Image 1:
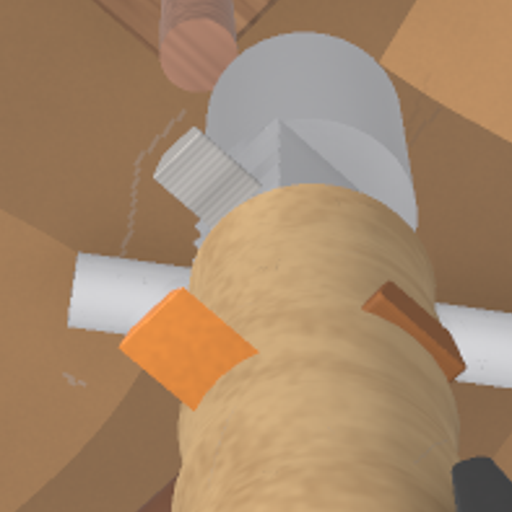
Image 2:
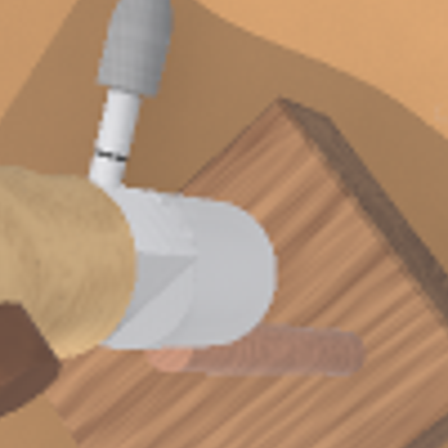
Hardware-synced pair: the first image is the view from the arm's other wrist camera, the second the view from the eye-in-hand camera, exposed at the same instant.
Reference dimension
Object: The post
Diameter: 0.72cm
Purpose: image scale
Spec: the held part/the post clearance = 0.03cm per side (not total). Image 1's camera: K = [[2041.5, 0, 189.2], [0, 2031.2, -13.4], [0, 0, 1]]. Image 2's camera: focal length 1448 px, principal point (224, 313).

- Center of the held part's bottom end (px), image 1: (303, 121)
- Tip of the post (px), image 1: (198, 55)
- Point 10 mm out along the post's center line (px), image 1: (200, 92)
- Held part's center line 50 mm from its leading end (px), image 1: (316, 397)
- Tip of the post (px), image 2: (168, 343)
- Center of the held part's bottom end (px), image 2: (211, 273)
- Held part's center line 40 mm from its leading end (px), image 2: (28, 264)
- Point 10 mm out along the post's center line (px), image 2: (127, 341)
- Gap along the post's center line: 2.1 mm
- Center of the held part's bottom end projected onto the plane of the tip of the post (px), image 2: (219, 274)
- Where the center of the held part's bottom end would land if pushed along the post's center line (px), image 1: (302, 113)

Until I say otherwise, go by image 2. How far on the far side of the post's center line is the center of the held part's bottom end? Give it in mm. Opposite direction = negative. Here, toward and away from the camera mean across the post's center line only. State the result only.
-6.4

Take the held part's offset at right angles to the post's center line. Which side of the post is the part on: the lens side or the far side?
the lens side

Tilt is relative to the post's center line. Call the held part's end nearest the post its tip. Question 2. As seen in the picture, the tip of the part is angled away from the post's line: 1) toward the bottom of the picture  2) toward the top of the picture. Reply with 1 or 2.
2

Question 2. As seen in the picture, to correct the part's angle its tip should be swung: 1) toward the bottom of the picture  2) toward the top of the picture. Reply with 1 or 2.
1

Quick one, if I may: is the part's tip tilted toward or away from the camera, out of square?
Away

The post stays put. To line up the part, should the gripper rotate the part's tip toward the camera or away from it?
Rotate the tip 1.5° toward the camera.

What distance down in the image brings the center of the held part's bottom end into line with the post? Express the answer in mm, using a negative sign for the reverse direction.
9.3

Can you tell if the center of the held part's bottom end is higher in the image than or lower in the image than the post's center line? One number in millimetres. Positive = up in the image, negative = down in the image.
9.3
